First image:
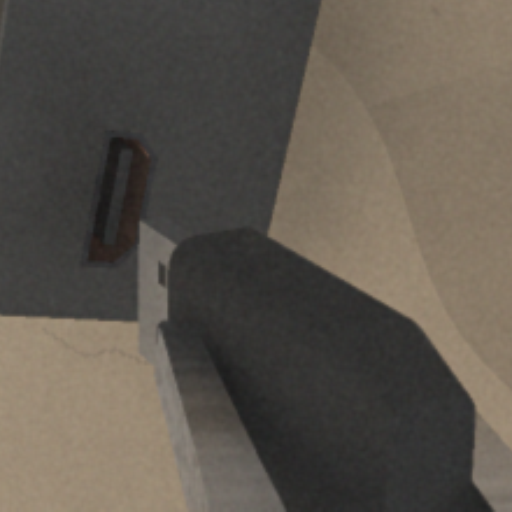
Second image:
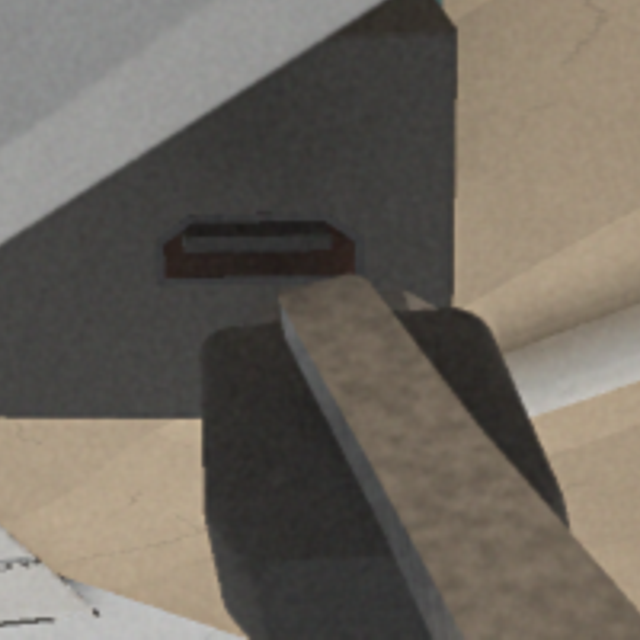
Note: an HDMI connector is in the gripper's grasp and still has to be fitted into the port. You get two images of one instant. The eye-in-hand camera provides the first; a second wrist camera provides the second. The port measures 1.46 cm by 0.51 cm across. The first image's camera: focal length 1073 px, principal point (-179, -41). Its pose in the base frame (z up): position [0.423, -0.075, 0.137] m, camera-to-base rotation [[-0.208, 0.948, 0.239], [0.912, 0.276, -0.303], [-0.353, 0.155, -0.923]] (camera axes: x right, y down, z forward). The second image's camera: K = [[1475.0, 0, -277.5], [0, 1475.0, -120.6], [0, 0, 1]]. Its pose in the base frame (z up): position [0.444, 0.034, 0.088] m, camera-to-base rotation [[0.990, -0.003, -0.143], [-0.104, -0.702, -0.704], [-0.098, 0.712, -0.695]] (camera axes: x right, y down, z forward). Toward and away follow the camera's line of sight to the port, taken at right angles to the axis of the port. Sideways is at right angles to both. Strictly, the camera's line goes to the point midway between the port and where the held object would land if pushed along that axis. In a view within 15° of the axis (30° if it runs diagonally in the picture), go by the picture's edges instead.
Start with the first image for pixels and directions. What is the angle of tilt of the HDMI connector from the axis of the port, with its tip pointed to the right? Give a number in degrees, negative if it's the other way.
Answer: -10

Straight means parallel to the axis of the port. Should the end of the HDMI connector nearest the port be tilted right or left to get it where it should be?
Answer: right

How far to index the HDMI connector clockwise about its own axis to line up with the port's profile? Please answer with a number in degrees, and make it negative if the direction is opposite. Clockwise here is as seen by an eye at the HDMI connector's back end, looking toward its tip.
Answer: 9

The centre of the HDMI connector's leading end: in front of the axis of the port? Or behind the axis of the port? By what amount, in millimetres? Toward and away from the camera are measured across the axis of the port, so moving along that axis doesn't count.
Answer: behind, 2.8 mm

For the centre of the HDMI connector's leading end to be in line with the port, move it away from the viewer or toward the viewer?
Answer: toward
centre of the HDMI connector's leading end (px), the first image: (157, 282)
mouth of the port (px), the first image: (120, 201)
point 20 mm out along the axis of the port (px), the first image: (206, 298)
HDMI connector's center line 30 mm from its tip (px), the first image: (390, 457)
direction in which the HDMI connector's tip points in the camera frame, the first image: [-0.27, -0.14, 0.95]
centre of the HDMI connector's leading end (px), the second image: (335, 323)
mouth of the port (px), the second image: (258, 249)
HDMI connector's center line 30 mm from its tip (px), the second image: (392, 578)
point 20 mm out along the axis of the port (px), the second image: (306, 410)
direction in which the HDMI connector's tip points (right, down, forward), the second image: [0.29, -0.17, 0.94]
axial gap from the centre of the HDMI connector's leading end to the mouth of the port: 10.5 mm
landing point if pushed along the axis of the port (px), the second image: (307, 245)
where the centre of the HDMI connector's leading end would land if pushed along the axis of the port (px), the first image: (116, 232)
